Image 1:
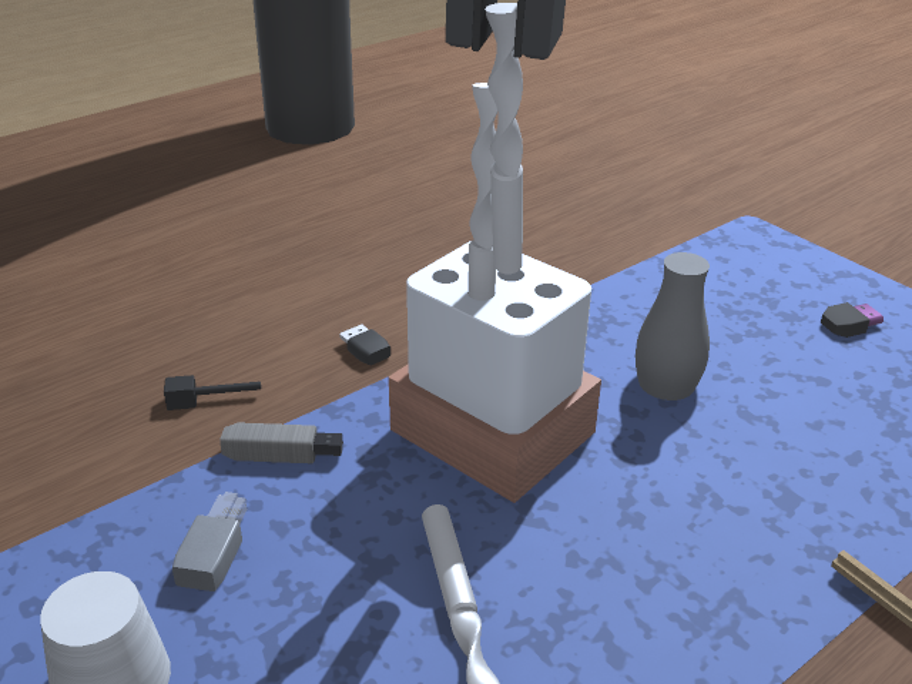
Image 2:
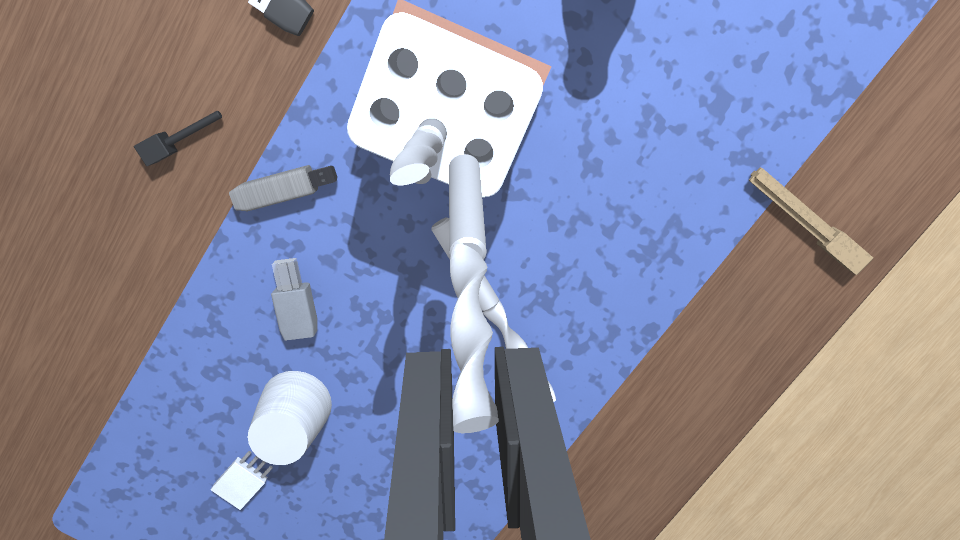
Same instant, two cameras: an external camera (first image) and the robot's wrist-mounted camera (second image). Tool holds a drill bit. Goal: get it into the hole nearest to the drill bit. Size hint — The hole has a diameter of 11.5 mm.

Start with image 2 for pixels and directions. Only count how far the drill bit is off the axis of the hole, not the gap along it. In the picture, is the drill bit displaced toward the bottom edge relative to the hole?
Yes
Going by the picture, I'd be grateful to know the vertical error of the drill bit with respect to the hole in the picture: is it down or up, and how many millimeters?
Down, 1.6 mm
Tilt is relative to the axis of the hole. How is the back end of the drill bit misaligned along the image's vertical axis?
Tilted down
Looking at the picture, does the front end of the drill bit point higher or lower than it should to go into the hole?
higher
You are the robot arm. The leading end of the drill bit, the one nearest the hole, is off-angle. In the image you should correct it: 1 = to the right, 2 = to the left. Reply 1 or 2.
1
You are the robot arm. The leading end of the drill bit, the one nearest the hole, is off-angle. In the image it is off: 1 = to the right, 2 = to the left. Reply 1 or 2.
2
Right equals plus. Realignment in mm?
5.2 mm
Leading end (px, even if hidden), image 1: (508, 264)
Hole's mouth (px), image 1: (519, 310)
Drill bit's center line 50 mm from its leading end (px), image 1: (506, 174)
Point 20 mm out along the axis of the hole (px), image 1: (521, 267)
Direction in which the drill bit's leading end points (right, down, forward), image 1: [0.06, 0.58, 0.81]
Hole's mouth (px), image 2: (478, 153)
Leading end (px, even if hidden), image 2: (464, 166)
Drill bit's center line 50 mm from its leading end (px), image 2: (467, 247)
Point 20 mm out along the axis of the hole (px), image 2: (478, 161)
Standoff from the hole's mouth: 21.3 mm
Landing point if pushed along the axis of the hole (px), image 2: (465, 157)
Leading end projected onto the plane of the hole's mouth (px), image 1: (506, 310)
